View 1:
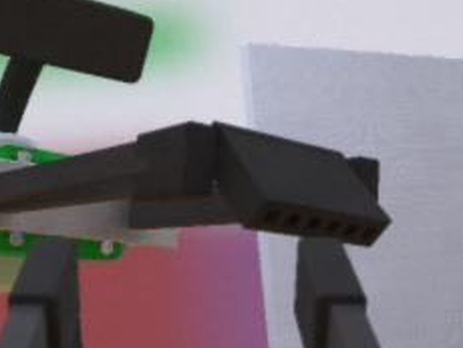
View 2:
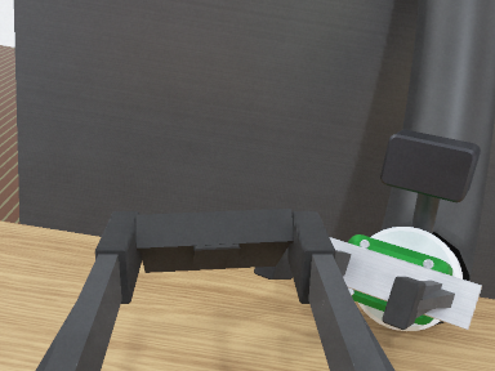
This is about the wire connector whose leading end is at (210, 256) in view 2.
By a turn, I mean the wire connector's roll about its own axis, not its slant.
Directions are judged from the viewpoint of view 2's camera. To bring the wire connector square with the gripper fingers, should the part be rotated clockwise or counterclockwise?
clockwise

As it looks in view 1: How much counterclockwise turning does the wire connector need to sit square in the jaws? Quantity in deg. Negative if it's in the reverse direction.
4

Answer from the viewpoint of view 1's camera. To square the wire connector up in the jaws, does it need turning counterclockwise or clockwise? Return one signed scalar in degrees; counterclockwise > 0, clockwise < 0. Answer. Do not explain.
4
